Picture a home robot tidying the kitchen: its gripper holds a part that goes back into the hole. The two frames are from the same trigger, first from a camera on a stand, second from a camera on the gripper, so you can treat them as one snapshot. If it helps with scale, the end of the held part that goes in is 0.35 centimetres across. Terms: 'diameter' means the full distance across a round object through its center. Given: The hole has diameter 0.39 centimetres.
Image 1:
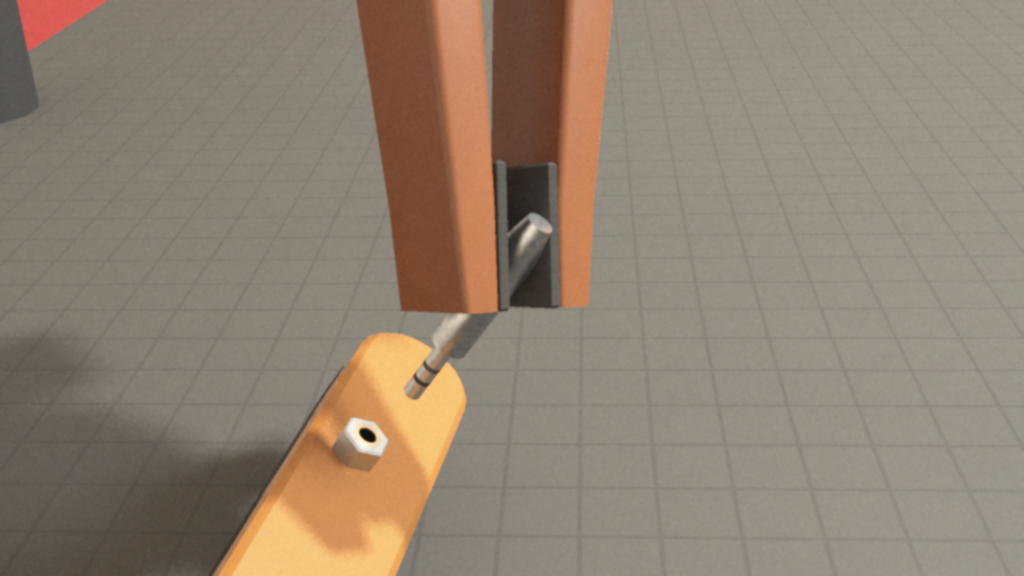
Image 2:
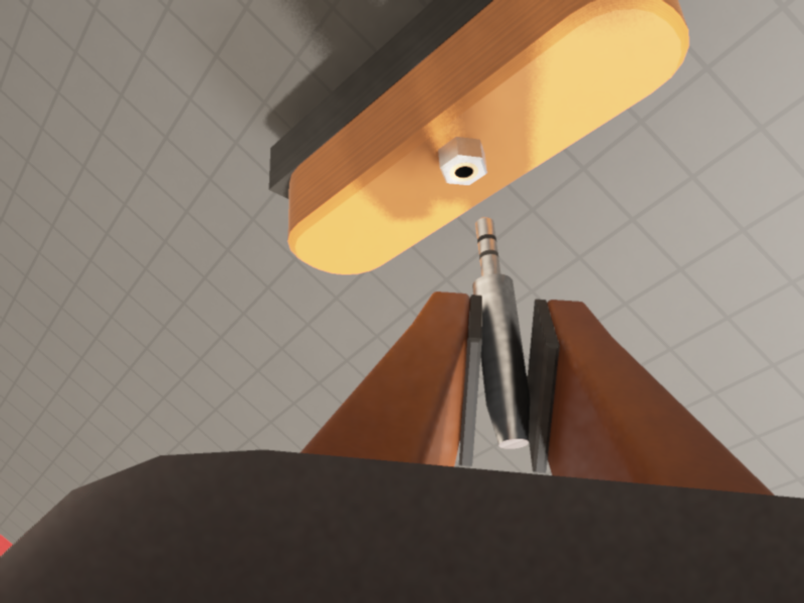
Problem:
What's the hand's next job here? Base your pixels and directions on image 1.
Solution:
Shift the part 2 mm left and 2 mm toward the camera. Then slide it straight in.
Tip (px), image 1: [410, 394]
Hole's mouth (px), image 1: [367, 435]
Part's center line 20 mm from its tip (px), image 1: [466, 320]
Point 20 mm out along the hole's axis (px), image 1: [420, 364]
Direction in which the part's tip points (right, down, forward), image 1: [-0.54, 0.70, 0.48]
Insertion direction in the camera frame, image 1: [-0.54, 0.70, 0.48]
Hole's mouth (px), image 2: [464, 172]
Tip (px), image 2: [484, 220]
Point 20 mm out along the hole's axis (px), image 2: [474, 257]
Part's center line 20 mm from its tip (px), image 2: [496, 313]
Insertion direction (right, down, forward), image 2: [-0.05, -0.87, 0.49]
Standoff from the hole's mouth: 12 mm
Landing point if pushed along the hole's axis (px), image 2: [477, 171]
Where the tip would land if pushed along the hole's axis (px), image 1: [379, 435]
